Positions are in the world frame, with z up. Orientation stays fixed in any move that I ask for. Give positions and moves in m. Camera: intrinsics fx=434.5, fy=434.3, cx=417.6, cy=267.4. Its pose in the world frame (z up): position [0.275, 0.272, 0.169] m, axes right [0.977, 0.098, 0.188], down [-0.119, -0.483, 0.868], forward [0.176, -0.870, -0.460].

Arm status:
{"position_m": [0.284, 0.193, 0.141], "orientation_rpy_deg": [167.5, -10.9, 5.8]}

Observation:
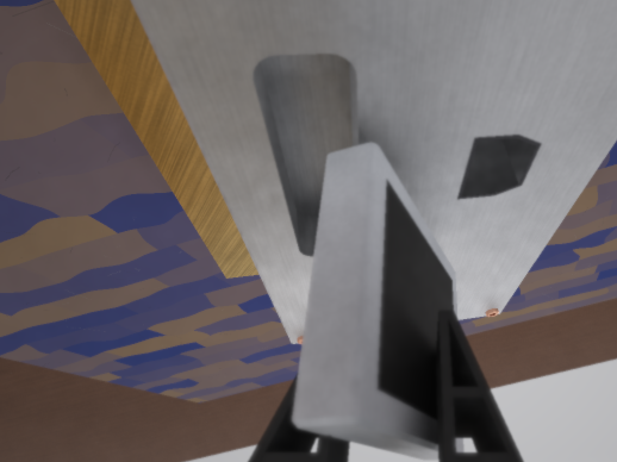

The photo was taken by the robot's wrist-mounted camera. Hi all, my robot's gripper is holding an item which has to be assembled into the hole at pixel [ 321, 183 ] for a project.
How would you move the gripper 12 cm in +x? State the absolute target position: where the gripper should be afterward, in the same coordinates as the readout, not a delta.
[0.404, 0.193, 0.141]
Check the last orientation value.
[167.5, -10.9, 5.8]
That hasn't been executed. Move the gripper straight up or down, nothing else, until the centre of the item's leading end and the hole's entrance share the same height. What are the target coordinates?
[0.284, 0.193, 0.136]
